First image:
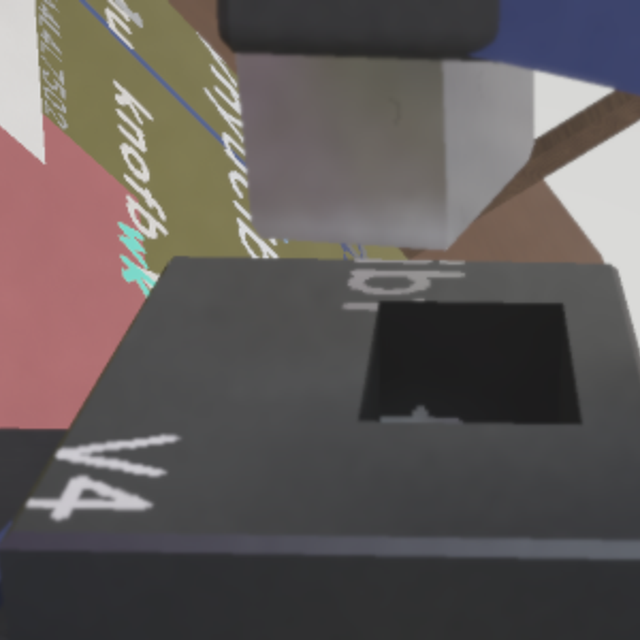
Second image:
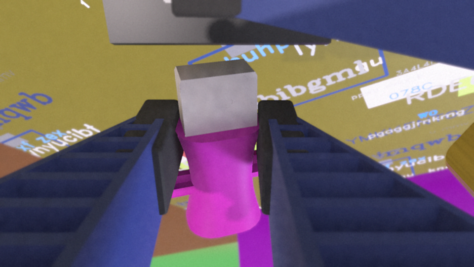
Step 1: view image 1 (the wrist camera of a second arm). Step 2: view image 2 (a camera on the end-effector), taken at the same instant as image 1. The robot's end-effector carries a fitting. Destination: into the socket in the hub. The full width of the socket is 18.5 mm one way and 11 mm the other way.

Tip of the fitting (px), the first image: [404, 196]
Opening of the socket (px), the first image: [470, 356]
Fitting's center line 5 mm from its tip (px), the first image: [400, 97]
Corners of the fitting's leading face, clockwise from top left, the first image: [261, 238], [370, 152], [528, 160], [446, 250]
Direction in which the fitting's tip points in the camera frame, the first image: [0.02, 0.87, 0.49]
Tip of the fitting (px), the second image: [214, 68]
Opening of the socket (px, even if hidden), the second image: [213, 33]
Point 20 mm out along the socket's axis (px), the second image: [216, 121]
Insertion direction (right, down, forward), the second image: [0.00, -0.88, -0.47]
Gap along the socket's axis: 8.6 mm
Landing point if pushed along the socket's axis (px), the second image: [213, 30]
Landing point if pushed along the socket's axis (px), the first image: [405, 354]
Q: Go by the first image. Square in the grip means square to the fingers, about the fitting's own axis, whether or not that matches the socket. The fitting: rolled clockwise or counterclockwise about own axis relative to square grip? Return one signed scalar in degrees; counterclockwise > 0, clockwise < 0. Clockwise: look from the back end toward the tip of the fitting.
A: -15
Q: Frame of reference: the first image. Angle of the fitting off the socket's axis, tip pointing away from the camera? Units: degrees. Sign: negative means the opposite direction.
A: 1
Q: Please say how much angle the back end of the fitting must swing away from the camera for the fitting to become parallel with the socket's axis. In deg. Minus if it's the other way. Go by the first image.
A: 1
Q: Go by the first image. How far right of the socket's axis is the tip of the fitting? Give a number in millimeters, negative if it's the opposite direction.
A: -3.6
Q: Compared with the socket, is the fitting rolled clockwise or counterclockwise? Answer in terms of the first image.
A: Clockwise
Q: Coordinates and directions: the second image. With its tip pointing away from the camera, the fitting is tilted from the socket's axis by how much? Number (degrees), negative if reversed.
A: -2
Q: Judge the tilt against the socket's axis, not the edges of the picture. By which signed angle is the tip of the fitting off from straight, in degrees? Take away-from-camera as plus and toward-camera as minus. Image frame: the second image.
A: -2°
